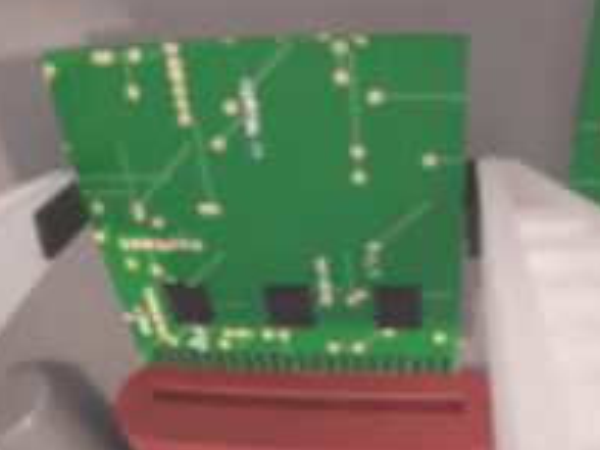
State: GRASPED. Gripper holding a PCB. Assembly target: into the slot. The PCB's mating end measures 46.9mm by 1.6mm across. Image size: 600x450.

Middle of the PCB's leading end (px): (295, 367)
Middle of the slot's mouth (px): (302, 400)
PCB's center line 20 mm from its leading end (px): (273, 262)
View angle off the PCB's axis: 41.8°
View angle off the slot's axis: 39.2°
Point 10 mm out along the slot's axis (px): (292, 357)
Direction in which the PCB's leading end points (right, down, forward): [-0.02, 0.81, 0.59]
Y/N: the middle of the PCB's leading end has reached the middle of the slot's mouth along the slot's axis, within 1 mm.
No
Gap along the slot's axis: 7 mm
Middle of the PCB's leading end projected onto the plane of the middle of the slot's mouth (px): (302, 398)
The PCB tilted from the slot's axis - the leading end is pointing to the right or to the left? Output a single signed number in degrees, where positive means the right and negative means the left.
0.0
